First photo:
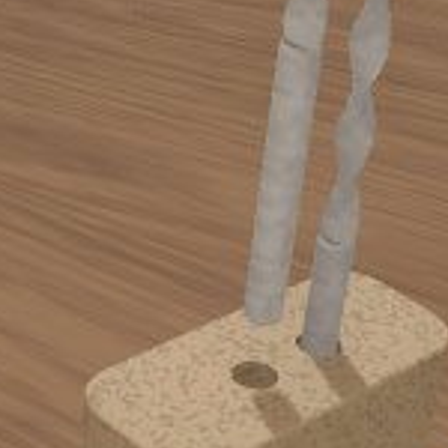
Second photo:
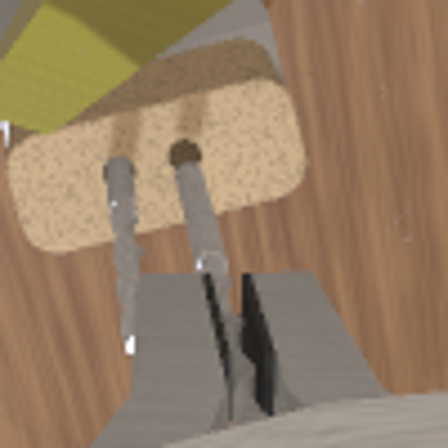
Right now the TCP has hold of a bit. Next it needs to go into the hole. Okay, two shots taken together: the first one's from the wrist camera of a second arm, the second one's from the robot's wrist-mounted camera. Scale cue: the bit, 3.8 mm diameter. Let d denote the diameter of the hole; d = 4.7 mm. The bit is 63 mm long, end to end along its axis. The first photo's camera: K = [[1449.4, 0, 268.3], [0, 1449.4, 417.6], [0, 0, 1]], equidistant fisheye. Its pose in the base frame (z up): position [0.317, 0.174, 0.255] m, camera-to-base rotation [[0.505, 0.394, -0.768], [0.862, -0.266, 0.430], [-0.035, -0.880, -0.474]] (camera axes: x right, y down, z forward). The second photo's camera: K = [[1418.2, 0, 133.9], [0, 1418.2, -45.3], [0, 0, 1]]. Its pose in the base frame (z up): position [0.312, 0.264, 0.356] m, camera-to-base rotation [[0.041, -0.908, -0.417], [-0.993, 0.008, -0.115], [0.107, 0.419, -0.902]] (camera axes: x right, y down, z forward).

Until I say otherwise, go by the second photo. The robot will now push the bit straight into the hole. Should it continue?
Yes. It's lined up and straight, so guide it straight in.
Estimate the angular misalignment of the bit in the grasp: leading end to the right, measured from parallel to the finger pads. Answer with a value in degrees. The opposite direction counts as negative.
0.0
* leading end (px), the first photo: [262, 316]
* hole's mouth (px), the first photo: [254, 375]
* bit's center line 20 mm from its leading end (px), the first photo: [289, 129]
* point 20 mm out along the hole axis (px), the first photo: [279, 196]
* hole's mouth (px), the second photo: [184, 155]
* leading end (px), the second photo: [189, 174]
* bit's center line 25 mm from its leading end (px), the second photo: [209, 254]
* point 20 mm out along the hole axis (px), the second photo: [199, 213]
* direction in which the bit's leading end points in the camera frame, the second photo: [-0.06, -0.22, 0.97]
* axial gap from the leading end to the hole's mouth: 6.8 mm
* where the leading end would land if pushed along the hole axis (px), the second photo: [184, 156]
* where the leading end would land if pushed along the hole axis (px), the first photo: [254, 374]
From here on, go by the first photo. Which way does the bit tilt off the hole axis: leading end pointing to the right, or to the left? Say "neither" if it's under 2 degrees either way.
neither
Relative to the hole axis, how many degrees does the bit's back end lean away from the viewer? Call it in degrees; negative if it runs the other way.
0.0
